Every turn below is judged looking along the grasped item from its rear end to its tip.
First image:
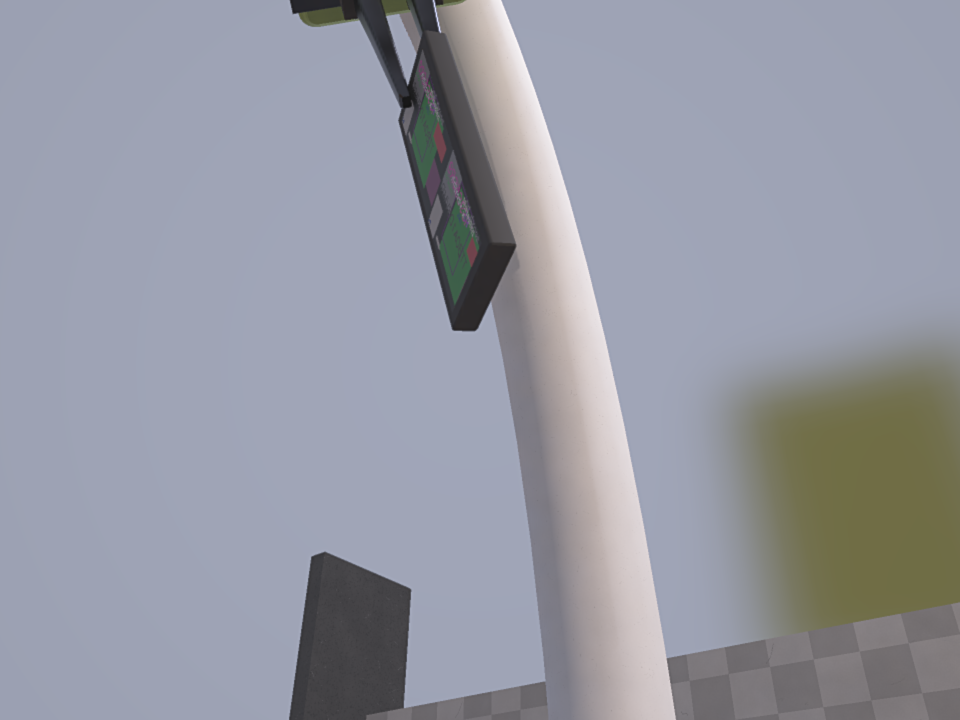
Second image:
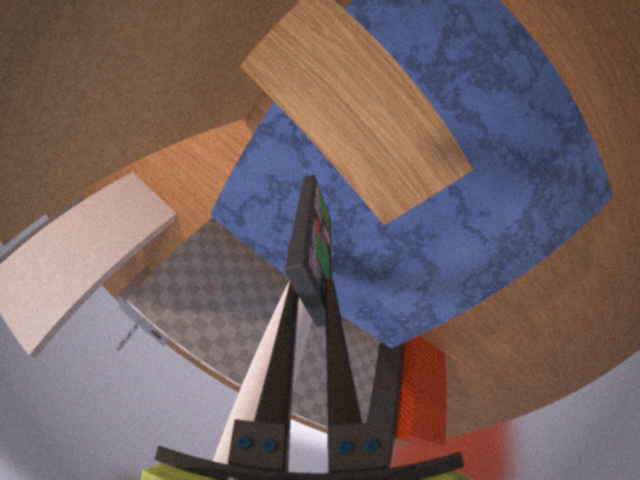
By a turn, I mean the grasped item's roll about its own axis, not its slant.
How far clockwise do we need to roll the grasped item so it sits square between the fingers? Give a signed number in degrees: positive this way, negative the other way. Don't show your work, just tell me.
18.7
